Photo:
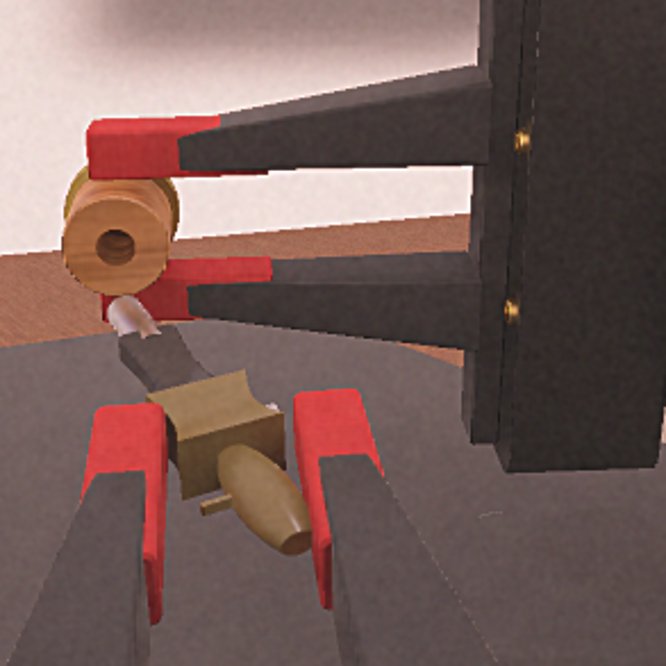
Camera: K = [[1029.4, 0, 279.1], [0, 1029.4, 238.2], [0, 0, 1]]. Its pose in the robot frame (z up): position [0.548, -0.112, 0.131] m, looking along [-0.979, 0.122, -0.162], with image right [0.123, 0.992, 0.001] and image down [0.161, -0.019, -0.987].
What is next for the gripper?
Tilt the gripped piece's back end 20 deg to the left and 5 deg away from the viewer, pivoting on its leading end. Move the gripped piece 3.2 mm to the left and 10.3 mm toward the viewer. Then push it straight in.
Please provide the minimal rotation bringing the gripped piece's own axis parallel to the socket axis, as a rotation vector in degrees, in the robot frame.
[-4, 1, -20]
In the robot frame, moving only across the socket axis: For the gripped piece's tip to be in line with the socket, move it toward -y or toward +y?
-y
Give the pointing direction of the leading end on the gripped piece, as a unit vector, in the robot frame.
[-0.93, -0.31, 0.18]
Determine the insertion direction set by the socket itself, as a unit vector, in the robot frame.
[-0.98, 0.04, 0.21]
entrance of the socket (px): [115, 247]
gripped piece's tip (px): [123, 310]
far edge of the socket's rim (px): [112, 265]
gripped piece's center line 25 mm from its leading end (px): [167, 369]
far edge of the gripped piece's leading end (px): [121, 324]
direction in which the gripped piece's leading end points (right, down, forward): [-0.42, -0.32, 0.85]
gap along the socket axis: 4.2 mm
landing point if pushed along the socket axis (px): [124, 300]
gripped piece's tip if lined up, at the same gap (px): [114, 256]
